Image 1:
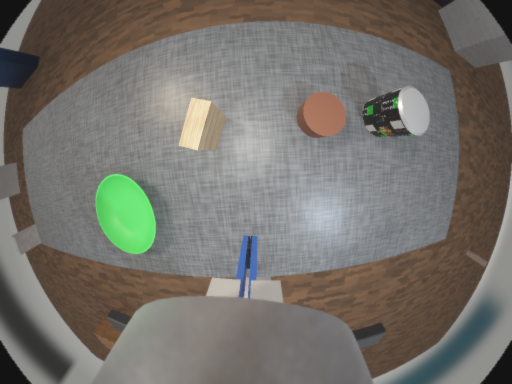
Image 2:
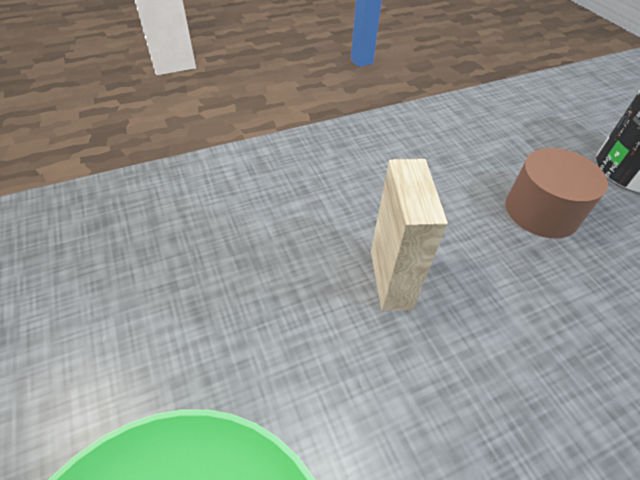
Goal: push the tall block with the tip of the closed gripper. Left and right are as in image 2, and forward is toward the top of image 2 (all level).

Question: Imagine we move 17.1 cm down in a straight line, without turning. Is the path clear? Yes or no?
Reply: Yes
